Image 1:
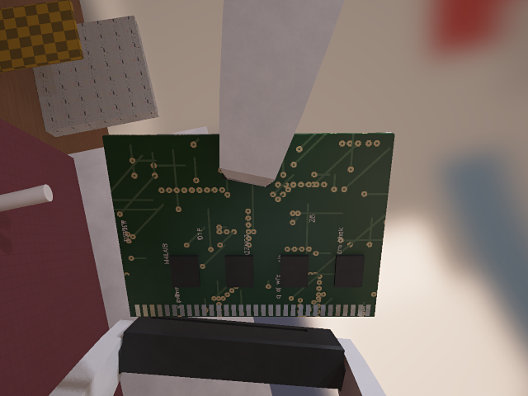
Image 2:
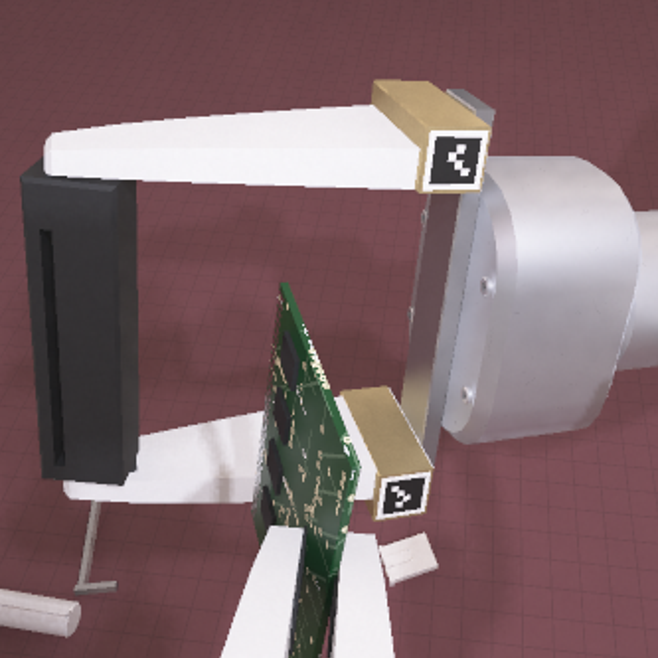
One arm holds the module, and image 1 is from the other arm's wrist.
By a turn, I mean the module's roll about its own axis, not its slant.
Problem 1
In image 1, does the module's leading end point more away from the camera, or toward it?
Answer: Away
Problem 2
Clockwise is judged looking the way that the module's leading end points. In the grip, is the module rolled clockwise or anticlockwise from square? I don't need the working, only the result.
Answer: Clockwise
